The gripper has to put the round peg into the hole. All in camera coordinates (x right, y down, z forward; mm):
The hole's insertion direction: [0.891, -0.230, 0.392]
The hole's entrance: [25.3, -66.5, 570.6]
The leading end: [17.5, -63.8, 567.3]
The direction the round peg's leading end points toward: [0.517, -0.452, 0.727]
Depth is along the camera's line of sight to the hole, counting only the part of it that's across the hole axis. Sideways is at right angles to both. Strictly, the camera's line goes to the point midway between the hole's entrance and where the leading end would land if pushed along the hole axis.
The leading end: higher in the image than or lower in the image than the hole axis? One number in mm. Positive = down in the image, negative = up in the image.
1
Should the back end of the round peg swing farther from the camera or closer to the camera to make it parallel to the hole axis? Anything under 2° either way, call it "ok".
Farther
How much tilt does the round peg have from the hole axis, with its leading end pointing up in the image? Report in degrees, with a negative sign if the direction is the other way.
14.9
